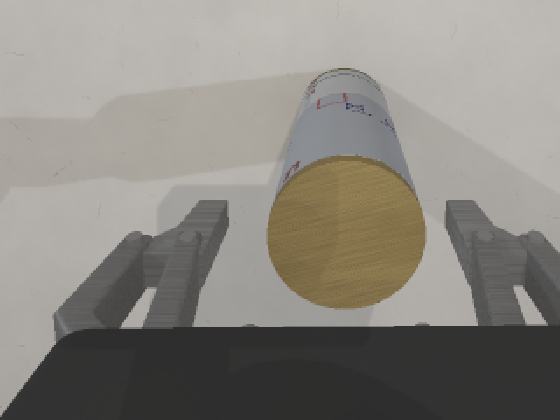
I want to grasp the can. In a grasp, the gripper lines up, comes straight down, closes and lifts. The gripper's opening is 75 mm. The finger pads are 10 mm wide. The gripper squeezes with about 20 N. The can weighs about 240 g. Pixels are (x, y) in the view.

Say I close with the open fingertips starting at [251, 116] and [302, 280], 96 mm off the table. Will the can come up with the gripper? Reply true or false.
false
